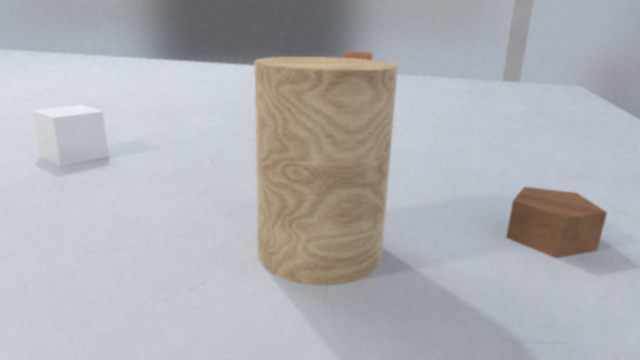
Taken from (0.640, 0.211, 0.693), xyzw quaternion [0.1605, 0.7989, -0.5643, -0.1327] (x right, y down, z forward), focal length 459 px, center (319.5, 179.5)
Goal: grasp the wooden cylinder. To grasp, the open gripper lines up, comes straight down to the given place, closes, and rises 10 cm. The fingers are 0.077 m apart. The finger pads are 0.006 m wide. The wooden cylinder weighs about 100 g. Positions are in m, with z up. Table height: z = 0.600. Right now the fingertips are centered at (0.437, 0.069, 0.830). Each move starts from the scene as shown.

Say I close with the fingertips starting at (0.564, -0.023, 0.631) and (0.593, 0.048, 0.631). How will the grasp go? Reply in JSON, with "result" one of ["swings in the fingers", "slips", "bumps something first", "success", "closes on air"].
{"result": "bumps something first"}

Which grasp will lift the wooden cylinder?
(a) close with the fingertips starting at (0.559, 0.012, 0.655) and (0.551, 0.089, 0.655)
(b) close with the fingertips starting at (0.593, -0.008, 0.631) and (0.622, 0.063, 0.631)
(a)

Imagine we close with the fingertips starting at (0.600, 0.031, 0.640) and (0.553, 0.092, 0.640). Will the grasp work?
Yes.

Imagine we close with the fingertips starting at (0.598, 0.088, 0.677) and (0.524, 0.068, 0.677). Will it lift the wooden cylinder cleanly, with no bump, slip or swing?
No

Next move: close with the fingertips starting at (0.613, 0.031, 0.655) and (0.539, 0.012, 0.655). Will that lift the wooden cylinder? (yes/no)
no

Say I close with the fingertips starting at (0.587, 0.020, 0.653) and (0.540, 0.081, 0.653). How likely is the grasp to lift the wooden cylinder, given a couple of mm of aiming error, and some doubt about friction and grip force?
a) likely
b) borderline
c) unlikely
a

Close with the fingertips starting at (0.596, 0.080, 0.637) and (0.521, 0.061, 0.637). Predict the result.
It's held firmly, and lifts cleanly.

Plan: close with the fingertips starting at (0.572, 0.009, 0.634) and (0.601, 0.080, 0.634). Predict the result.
It's held firmly, and lifts cleanly.

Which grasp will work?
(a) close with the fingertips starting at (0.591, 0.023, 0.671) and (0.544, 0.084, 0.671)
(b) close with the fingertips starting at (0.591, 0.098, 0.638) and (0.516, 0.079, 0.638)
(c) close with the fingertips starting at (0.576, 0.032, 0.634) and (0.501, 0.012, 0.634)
(a)
